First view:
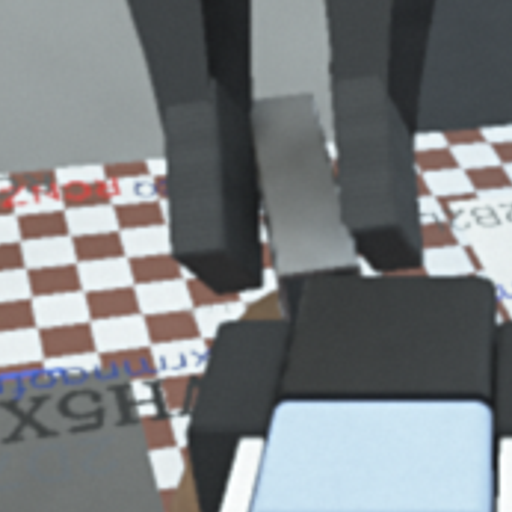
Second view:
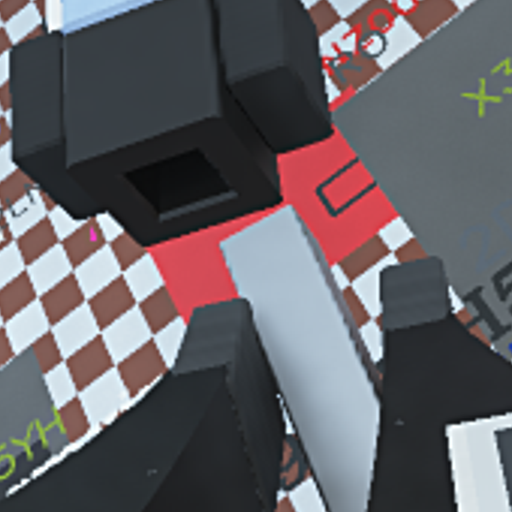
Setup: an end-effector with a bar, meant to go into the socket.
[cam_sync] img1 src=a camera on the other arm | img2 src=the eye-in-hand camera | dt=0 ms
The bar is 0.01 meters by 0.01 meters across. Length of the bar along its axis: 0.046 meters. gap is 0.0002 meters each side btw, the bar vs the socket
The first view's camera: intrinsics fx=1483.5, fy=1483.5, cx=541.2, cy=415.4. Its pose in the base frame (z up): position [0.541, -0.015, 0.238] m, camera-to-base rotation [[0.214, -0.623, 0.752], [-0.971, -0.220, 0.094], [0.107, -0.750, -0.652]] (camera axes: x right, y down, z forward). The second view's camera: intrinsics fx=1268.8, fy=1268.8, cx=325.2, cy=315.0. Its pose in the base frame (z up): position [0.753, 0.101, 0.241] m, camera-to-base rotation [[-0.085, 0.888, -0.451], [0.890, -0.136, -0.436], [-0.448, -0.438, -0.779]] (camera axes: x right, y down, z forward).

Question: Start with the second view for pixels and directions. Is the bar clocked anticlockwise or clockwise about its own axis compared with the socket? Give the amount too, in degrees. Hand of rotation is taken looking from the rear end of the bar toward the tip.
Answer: Clockwise, 1°

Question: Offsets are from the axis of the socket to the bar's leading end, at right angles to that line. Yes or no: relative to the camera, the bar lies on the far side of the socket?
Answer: No
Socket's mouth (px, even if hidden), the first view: [405, 354]
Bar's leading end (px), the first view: [323, 304]
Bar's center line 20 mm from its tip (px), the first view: [303, 219]
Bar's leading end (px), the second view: [269, 244]
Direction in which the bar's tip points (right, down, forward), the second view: [-0.34, -0.77, 0.54]

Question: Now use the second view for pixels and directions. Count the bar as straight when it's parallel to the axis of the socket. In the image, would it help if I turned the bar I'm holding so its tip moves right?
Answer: Yes

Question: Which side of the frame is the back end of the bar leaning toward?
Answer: Right

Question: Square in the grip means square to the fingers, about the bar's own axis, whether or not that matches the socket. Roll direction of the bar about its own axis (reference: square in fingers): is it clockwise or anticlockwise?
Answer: Anticlockwise
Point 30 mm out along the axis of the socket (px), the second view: [196, 399]
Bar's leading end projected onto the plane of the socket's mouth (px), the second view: [259, 164]
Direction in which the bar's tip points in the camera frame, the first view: [0.24, 0.61, -0.76]
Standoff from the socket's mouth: 11.9 mm

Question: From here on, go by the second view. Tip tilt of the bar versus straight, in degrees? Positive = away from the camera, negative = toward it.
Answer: +6°
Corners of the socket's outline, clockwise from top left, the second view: [121, 177], [198, 151], [232, 194], [160, 218]
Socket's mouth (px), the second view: [178, 186]
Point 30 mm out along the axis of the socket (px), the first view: [422, 219]
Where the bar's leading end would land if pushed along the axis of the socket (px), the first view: [311, 362]

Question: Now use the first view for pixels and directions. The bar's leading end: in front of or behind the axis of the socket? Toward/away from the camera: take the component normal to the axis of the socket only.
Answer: Behind

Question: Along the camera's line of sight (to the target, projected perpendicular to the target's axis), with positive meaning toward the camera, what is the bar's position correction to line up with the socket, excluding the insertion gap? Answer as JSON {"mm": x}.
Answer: {"mm": 3.3}
